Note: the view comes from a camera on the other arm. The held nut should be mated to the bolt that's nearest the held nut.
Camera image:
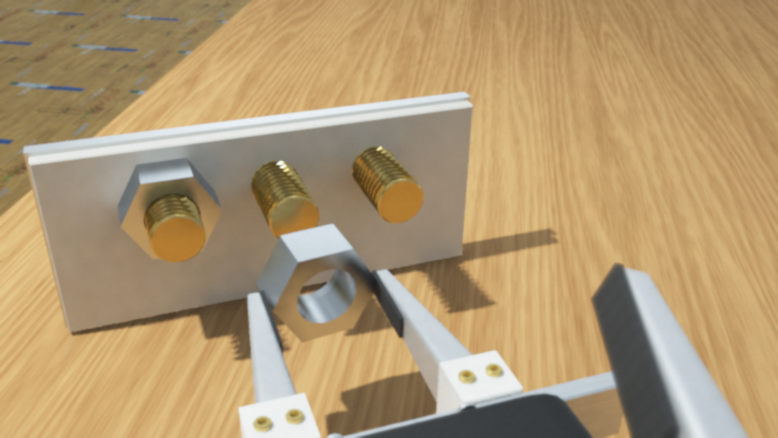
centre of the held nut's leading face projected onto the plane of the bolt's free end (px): (286, 227)
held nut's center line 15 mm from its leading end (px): (324, 293)
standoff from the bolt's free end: 30 mm
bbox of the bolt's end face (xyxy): [271, 198, 318, 241]

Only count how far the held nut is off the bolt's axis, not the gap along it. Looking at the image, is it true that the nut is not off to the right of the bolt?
Yes

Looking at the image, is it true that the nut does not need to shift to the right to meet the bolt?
No

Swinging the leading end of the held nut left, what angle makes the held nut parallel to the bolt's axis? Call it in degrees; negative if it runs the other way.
-5

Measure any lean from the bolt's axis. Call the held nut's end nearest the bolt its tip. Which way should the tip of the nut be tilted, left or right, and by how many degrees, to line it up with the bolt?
Right, 5 degrees

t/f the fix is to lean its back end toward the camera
true

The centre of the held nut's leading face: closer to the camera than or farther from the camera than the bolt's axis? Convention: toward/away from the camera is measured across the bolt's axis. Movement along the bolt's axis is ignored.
farther
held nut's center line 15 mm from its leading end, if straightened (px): (320, 293)
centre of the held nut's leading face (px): (308, 269)
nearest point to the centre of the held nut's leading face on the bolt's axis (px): (317, 261)
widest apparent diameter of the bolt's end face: 49 px
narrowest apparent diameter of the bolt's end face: 41 px
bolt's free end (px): (295, 220)
